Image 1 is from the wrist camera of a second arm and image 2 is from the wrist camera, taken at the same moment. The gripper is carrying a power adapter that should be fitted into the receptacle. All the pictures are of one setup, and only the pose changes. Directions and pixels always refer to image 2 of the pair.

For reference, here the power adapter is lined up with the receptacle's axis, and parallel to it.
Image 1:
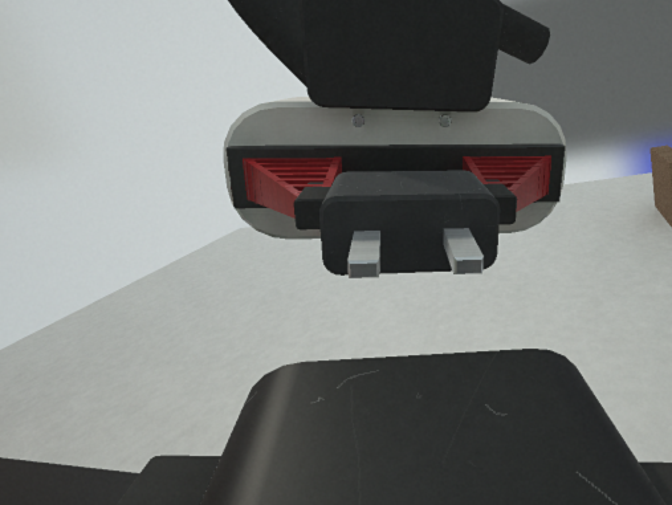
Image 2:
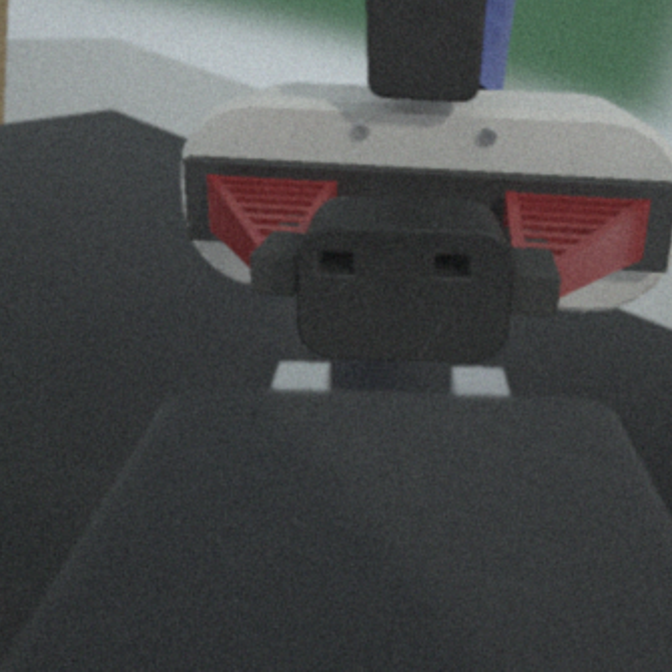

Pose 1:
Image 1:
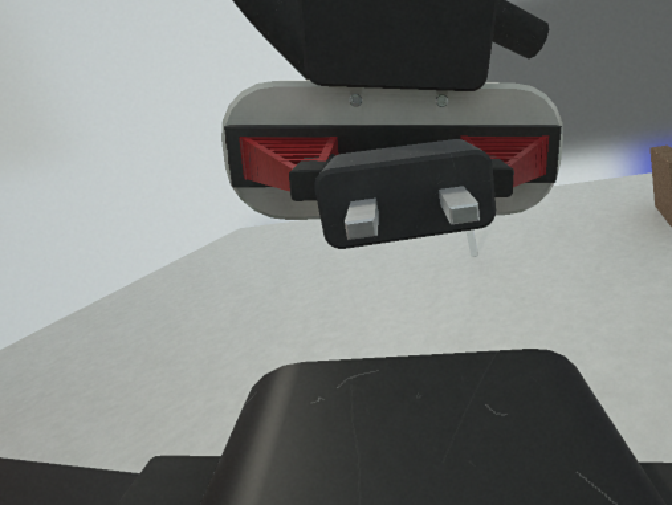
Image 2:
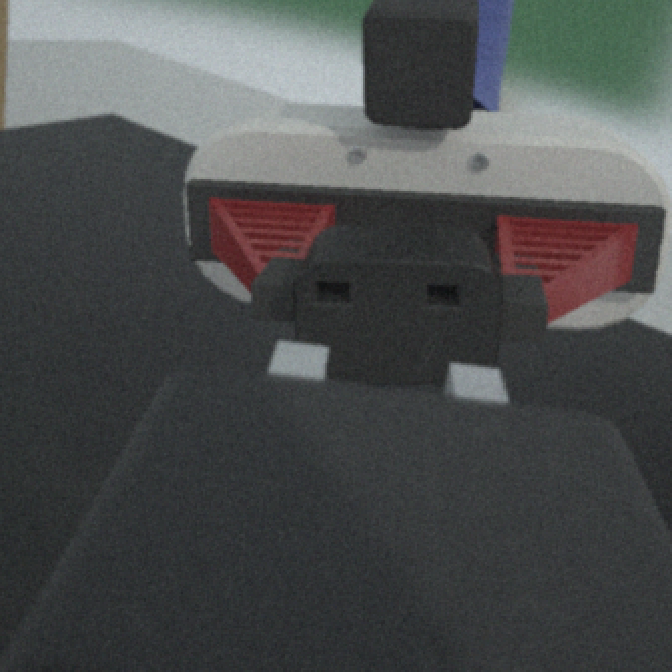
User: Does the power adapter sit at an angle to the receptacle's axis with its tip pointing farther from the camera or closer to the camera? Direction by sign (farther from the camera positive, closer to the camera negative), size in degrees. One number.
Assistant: -2
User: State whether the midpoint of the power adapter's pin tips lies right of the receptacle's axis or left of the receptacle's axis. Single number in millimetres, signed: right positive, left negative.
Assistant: 0
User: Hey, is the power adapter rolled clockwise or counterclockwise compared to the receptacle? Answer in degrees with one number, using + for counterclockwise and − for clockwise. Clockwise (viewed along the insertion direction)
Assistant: -7
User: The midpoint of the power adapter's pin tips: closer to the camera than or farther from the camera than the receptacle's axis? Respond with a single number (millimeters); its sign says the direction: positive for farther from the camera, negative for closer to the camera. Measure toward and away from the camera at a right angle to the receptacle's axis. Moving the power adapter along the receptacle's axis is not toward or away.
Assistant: -9
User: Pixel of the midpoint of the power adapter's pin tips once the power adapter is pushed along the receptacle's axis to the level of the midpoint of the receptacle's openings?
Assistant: (392, 251)
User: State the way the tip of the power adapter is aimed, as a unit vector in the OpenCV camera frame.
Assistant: [0.00, -0.31, 0.95]

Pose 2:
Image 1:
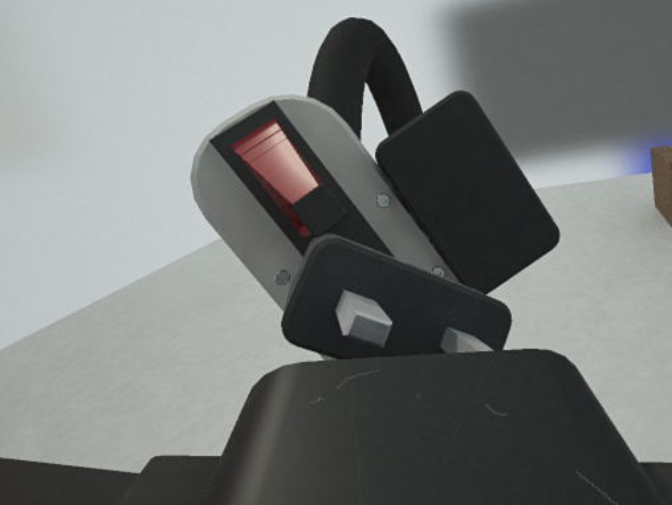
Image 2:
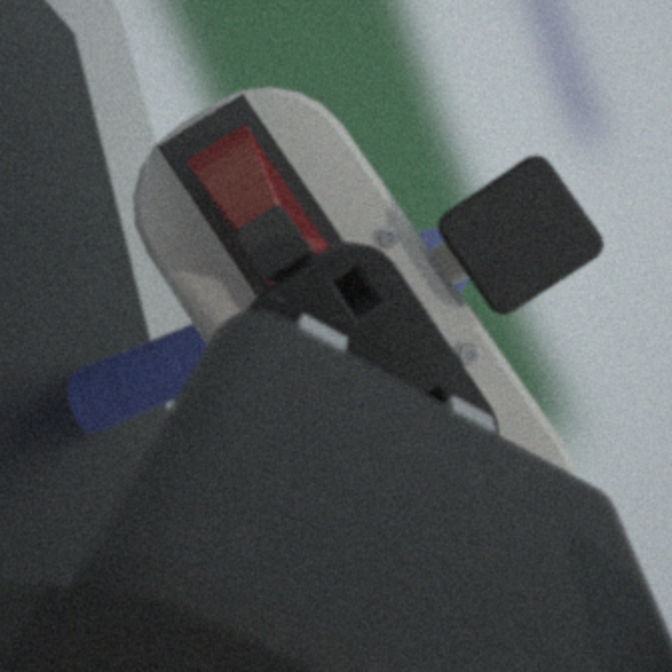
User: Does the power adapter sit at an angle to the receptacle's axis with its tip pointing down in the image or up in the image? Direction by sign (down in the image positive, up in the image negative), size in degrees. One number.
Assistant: -20
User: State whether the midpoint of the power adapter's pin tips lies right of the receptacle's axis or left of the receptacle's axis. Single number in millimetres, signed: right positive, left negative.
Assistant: -3
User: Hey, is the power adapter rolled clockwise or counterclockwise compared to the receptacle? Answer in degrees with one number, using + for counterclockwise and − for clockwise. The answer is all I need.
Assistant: 26
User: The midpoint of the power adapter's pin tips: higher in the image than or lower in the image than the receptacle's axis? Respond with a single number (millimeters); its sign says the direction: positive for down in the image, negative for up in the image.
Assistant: 1
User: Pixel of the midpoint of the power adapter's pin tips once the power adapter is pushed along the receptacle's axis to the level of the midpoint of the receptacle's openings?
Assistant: (379, 356)
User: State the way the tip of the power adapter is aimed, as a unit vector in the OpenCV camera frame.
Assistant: [0.01, -0.27, 0.96]

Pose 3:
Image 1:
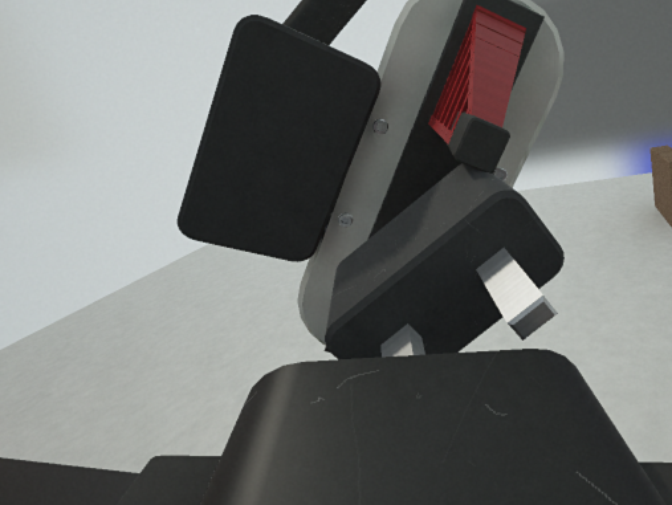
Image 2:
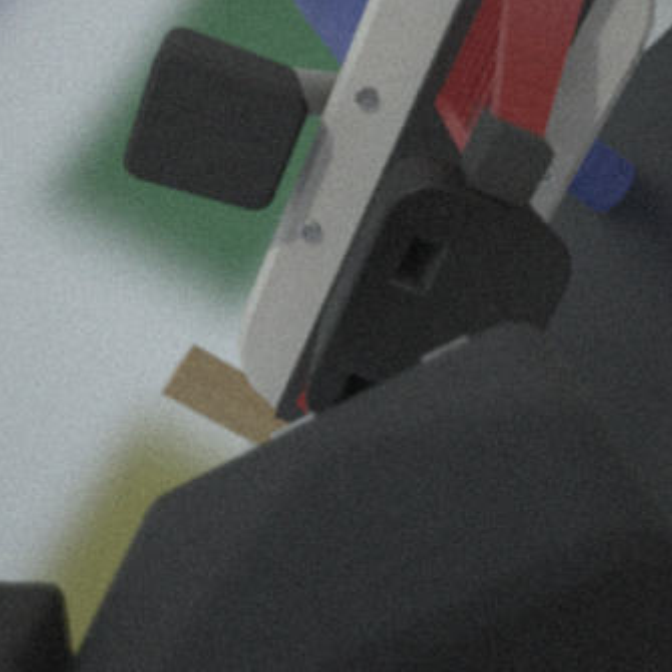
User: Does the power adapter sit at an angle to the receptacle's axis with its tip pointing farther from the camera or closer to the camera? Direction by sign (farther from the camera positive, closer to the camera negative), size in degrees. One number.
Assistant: 2
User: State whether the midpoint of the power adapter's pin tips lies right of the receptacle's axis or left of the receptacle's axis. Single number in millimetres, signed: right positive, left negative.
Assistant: -1
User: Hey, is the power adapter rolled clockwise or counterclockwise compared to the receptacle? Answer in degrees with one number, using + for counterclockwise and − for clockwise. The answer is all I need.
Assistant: -39
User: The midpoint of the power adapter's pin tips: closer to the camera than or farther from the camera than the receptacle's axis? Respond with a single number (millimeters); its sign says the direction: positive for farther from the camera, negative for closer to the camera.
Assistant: 6
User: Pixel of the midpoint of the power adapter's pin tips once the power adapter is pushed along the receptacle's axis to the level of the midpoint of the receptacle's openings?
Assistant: (376, 369)
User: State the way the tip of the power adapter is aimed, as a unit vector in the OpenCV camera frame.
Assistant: [-0.04, -0.20, 0.98]
